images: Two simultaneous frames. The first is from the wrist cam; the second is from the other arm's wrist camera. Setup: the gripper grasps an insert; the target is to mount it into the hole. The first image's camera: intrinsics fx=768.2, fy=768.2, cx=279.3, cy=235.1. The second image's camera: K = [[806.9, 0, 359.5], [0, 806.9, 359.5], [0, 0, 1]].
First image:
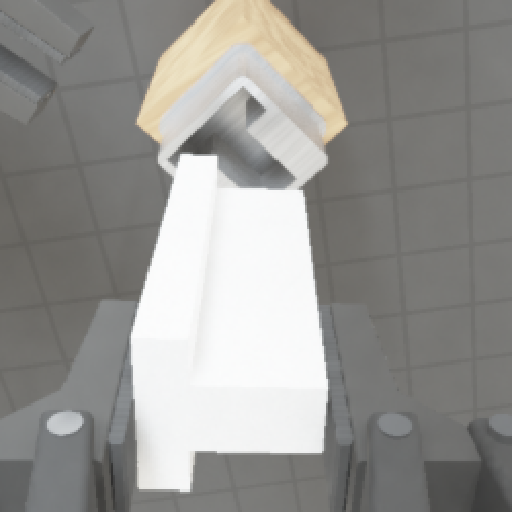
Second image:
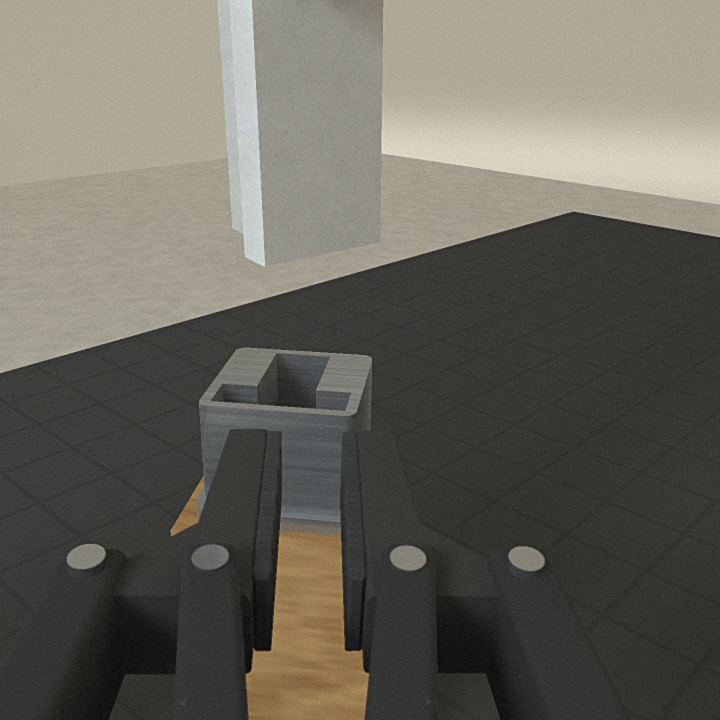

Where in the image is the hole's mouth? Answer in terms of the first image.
(242, 159)
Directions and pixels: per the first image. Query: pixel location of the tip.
(242, 213)
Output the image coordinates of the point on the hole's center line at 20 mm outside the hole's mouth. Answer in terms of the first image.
(242, 190)
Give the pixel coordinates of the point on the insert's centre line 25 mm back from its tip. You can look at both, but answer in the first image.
(239, 263)
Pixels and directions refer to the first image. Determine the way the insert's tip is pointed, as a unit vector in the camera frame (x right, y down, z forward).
[-0.02, -0.44, 0.90]
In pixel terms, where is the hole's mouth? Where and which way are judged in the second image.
(291, 378)
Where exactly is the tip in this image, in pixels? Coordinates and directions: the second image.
(288, 238)
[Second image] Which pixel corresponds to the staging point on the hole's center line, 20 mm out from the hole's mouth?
(289, 294)
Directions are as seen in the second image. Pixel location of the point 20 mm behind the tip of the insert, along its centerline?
(285, 142)
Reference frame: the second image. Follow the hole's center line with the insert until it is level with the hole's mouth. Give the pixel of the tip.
(290, 378)
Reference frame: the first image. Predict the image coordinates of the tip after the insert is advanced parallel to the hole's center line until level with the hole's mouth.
(242, 159)
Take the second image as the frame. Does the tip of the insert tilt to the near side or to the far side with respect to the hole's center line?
Far side
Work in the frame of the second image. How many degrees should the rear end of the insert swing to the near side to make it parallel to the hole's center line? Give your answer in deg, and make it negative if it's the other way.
-2
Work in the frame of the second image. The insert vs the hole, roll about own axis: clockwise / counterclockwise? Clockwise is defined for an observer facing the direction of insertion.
Counterclockwise
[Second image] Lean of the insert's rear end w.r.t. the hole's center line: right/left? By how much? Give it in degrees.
Left, 1 deg
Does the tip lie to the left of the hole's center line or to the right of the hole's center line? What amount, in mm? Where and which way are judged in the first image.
0 mm
